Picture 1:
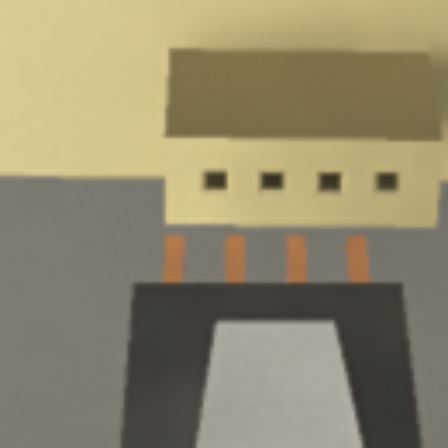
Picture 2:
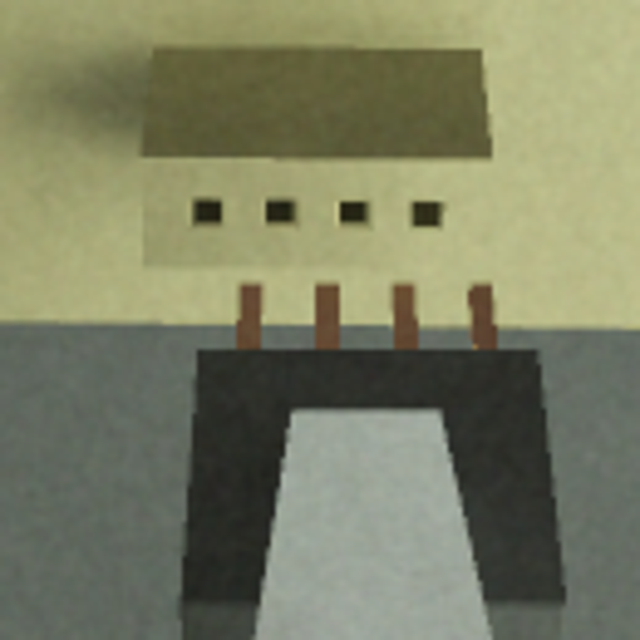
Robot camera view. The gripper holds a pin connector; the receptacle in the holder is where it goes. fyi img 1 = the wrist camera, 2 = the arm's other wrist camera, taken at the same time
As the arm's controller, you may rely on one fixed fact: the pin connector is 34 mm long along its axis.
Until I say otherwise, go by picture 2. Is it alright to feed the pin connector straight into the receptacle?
No. Move the pin connector 0.0033 m to the left. Then guide it straight in.
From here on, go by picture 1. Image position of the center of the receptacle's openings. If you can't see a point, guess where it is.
[302, 183]
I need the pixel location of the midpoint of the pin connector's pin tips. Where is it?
[265, 243]
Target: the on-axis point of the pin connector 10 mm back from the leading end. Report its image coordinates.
[267, 311]
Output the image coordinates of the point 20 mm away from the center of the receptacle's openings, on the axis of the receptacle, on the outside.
[308, 318]
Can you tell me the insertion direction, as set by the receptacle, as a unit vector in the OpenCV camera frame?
[0.00, -0.55, 0.83]
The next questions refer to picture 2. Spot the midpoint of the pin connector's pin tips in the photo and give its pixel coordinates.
[365, 293]
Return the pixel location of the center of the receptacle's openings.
[316, 214]
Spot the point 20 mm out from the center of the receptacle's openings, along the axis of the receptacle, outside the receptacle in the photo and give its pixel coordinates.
[315, 384]
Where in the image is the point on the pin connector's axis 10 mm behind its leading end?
[367, 385]
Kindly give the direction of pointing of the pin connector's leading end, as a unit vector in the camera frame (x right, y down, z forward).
[0.00, -0.57, 0.82]
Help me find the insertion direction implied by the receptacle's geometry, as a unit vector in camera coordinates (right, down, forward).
[0.00, -0.55, 0.83]
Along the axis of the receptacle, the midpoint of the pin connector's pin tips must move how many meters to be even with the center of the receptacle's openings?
0.0096 m
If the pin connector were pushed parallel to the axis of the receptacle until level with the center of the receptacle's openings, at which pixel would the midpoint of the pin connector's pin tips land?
[363, 215]
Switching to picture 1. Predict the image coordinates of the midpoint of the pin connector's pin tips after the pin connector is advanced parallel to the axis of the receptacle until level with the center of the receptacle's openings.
[264, 182]
